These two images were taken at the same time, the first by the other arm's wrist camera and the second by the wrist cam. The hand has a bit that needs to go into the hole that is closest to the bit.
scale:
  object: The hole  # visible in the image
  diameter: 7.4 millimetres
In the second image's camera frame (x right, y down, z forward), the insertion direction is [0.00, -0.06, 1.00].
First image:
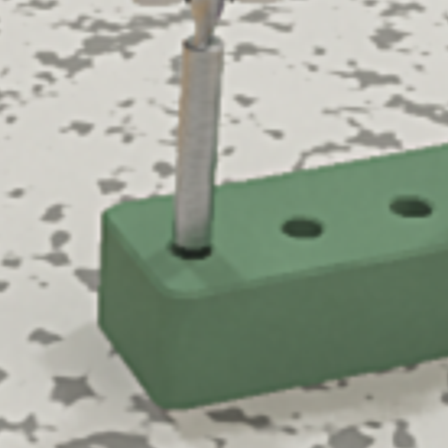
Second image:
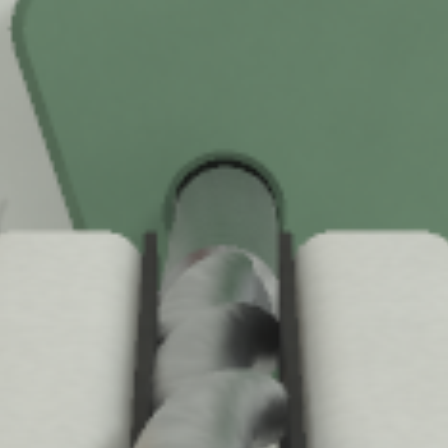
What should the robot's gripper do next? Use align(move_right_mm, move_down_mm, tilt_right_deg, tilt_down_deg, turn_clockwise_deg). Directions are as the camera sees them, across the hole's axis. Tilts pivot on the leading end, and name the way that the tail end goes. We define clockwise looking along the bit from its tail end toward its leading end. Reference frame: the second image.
align(-0.1, -0.1, 0, 0, 0)
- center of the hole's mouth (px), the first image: [190, 247]
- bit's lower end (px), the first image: [191, 241]
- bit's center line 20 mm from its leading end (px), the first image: [197, 143]
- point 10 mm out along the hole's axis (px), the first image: [194, 199]
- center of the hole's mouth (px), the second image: [224, 212]
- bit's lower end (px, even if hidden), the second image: [225, 216]
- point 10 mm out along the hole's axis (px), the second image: [224, 231]
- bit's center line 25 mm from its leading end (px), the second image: [222, 269]
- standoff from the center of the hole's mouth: 1 mm
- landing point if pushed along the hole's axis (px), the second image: [225, 213]
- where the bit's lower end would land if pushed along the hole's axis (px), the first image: [191, 247]
